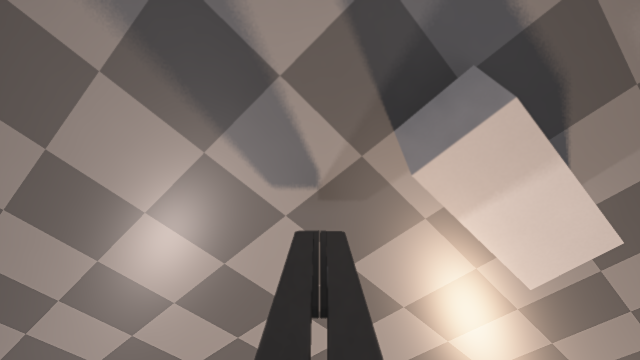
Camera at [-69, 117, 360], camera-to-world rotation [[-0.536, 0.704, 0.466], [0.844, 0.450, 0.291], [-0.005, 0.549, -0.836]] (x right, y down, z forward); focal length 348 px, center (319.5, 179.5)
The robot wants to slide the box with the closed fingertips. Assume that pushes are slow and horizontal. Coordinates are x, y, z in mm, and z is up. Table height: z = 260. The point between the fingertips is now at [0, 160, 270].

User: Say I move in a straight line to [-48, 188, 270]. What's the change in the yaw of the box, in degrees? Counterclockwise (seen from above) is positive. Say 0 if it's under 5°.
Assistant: -24

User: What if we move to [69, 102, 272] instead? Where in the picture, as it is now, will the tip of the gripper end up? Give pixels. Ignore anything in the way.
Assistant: [96, 289]

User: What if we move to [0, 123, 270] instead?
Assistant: [219, 187]
